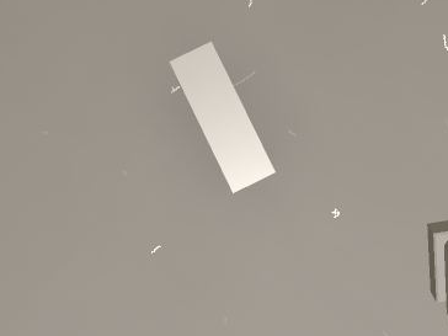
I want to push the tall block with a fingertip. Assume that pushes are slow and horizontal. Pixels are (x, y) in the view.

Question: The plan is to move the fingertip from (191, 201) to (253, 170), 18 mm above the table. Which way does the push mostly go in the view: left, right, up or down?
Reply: right

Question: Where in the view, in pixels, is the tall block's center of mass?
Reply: (223, 120)

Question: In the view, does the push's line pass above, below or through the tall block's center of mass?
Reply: Below it

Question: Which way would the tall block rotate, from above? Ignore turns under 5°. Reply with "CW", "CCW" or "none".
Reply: CCW
